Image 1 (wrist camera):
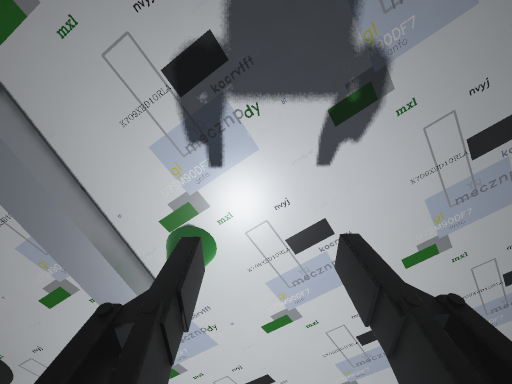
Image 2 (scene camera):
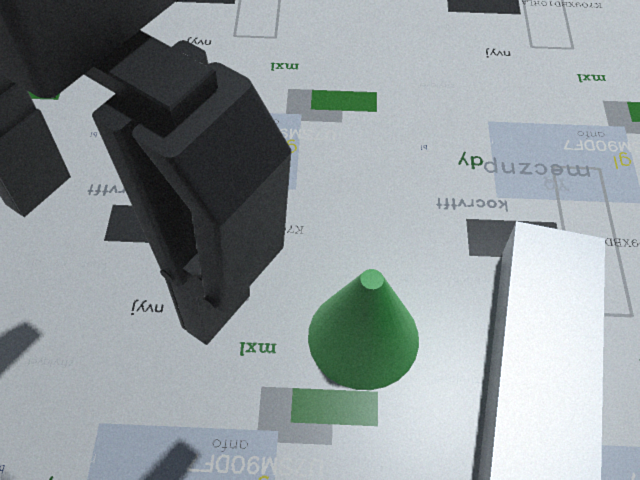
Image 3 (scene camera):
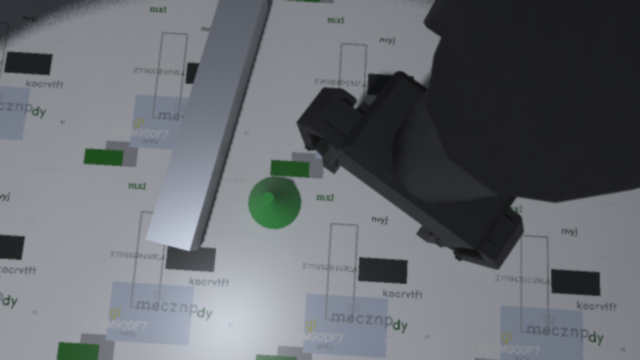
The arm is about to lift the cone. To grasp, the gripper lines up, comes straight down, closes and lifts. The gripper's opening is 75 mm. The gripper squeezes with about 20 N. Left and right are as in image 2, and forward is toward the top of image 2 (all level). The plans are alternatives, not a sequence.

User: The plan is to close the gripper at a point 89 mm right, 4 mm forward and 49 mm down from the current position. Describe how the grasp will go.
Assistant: It's held firmly, and lifts cleanly.

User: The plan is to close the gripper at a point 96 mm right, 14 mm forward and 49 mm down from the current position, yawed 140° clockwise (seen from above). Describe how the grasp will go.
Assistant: It's held firmly, and lifts cleanly.

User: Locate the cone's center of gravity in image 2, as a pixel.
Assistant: (365, 321)

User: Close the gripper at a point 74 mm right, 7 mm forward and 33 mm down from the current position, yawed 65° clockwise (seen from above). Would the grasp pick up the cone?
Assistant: No.

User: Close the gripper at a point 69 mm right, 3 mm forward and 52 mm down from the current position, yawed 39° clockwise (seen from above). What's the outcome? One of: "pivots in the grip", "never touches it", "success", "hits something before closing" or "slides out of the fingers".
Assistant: slides out of the fingers

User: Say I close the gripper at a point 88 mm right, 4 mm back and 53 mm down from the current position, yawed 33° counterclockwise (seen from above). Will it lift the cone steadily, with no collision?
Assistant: Yes.

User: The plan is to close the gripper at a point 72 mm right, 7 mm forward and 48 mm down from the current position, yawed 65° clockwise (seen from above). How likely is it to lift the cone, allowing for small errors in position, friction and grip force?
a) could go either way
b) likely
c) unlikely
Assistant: a

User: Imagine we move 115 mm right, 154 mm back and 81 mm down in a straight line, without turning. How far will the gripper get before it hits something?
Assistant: About 141 mm

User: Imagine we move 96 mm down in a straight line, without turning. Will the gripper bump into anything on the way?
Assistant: Yes

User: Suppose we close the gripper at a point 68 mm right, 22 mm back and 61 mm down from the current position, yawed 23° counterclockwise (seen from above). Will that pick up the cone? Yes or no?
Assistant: No

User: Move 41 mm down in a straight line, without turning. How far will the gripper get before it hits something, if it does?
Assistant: All the way

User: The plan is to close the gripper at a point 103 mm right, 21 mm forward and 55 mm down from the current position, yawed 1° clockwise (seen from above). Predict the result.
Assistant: It slips out as the fingers close.

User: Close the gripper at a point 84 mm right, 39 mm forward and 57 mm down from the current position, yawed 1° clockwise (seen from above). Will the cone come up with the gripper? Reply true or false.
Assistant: false

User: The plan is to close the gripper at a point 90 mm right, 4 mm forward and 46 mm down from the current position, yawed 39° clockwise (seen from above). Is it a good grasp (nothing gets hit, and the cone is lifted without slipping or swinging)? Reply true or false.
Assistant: true

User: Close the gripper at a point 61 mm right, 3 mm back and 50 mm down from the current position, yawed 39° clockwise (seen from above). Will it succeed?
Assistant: No.

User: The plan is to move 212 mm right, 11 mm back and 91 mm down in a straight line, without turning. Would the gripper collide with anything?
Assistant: Yes.
